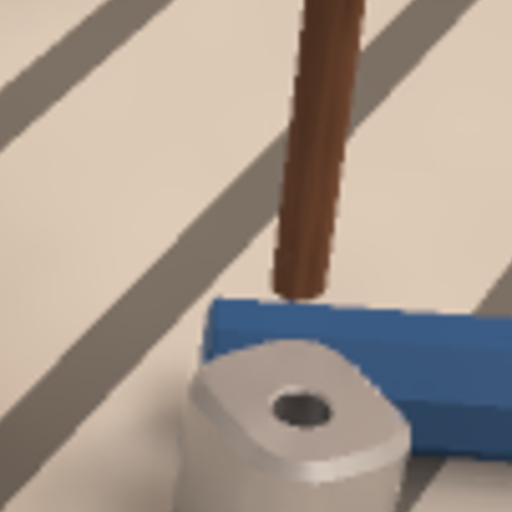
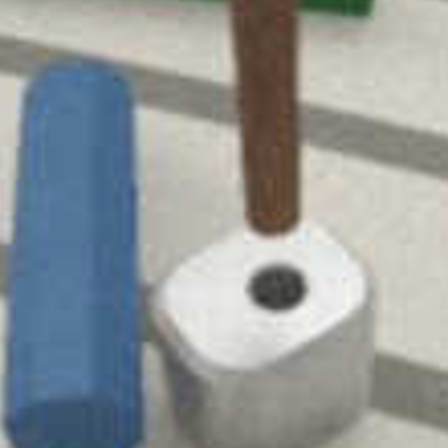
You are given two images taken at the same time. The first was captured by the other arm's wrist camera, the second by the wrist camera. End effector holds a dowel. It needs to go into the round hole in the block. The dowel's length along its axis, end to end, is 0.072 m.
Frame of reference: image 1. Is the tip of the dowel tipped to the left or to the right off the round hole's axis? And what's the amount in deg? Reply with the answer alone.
right, 2°
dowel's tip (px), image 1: [297, 288]
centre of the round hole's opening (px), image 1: [301, 407]
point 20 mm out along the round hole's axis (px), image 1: [326, 274]
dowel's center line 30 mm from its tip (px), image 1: [326, 62]
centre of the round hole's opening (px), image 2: [278, 286]
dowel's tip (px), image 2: [273, 218]
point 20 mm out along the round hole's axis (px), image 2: [273, 184]
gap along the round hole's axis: 17 mm
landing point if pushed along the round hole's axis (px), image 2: [277, 305]
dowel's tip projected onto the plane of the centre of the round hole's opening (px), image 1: [277, 403]

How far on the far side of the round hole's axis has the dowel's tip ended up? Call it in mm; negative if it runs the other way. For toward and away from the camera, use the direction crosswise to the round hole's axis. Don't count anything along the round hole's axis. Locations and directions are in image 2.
-3

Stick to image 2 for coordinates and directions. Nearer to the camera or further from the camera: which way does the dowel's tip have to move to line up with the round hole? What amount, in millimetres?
further, 3 mm

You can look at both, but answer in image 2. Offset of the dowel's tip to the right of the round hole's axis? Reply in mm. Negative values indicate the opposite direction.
0
